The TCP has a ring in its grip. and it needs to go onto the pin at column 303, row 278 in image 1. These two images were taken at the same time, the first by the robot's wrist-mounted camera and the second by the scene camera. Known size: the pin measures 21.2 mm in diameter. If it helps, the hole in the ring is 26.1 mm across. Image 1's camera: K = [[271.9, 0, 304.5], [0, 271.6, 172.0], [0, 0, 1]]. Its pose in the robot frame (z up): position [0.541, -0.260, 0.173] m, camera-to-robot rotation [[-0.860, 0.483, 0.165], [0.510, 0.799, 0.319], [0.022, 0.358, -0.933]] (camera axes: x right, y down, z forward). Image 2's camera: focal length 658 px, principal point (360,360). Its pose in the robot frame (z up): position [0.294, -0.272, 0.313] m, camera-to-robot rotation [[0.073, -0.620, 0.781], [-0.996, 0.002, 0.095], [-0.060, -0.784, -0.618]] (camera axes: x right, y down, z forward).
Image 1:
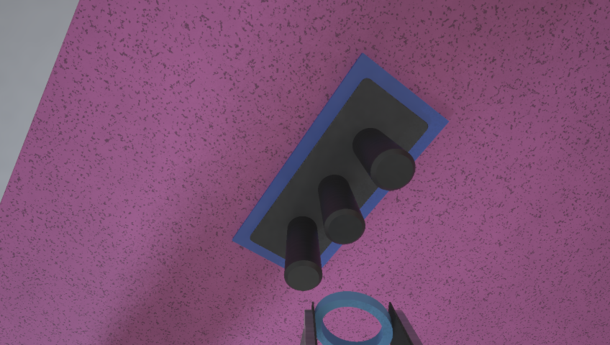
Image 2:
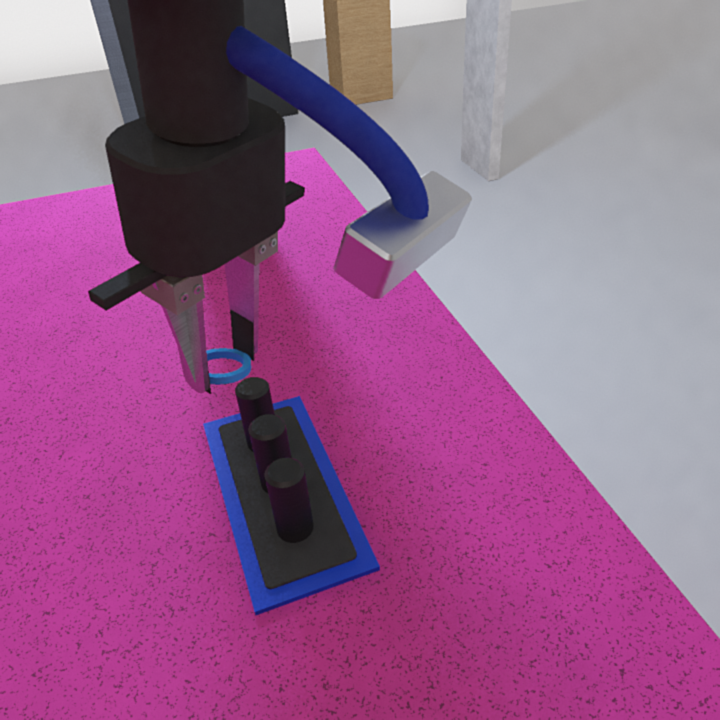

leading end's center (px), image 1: (351,320)
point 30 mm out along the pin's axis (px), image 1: (304,328)
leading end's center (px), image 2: (220,369)
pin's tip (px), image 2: (251,385)
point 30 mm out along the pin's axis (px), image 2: (243,346)
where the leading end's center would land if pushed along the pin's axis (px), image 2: (229,406)
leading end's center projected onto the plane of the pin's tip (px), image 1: (342,275)
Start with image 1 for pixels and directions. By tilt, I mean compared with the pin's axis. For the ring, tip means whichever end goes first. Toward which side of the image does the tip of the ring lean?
Right
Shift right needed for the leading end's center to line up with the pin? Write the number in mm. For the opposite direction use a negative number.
-21.0
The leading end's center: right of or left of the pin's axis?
right
